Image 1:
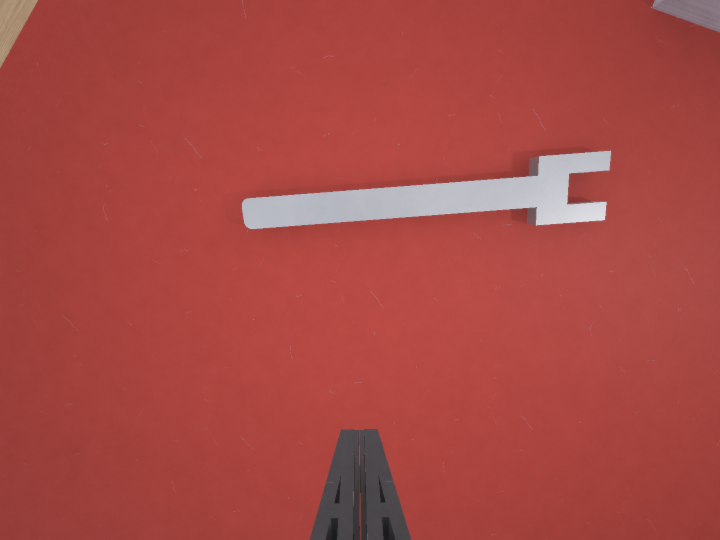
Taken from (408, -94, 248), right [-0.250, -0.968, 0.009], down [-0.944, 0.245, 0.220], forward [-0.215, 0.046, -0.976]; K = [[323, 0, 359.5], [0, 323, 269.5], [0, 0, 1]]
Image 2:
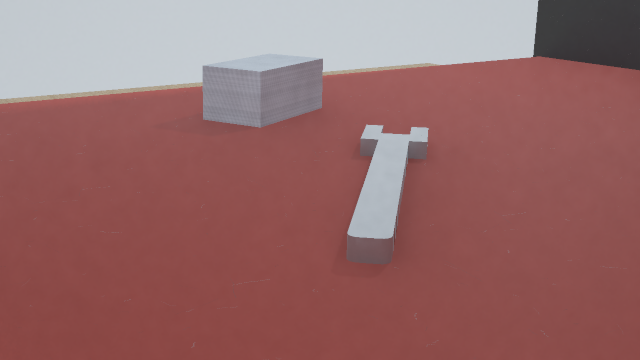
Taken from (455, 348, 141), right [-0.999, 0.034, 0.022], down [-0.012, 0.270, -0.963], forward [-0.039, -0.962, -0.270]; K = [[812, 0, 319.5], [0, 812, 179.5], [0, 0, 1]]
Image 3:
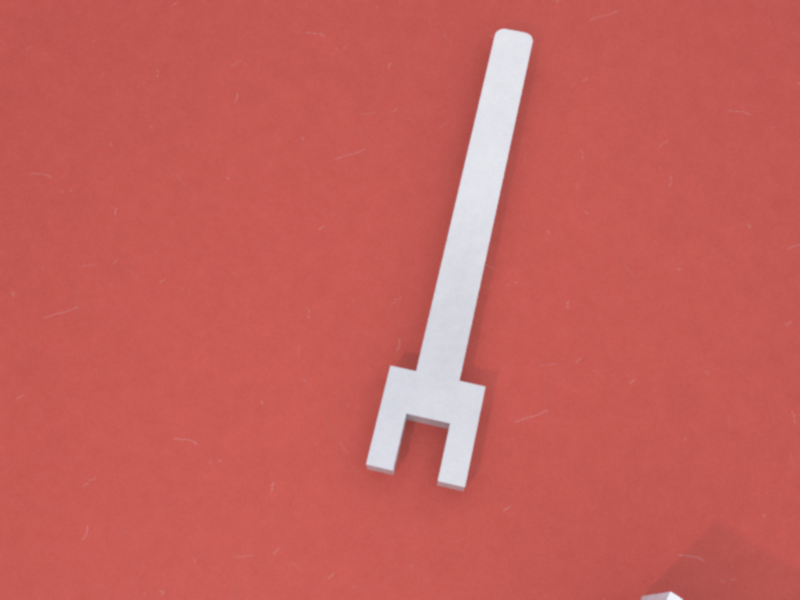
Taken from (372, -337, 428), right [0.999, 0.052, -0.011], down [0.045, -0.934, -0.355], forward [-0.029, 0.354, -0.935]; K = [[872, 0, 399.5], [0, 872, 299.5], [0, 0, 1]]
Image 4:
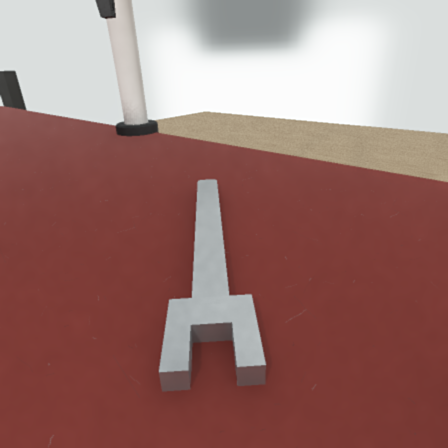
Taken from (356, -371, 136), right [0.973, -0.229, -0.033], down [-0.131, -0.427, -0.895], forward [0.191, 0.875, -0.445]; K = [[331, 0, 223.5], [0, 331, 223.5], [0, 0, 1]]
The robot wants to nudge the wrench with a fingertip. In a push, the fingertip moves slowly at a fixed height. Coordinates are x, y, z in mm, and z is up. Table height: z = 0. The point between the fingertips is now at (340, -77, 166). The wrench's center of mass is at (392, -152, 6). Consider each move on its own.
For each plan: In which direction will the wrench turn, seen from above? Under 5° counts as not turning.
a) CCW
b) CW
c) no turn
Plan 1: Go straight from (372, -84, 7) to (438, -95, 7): b
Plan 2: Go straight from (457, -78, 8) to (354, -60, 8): a
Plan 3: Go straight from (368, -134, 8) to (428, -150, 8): b
